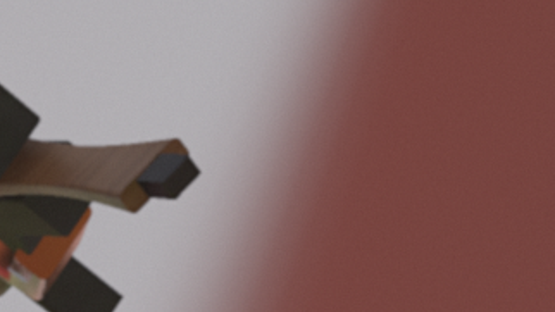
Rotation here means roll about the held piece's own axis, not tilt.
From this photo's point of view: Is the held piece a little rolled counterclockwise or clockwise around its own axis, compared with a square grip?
clockwise

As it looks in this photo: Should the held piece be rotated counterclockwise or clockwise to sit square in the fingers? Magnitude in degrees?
counterclockwise, 11°

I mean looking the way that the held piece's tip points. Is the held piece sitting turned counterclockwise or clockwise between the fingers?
counterclockwise

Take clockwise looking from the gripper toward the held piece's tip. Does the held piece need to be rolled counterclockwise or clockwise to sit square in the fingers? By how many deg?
clockwise, 11°
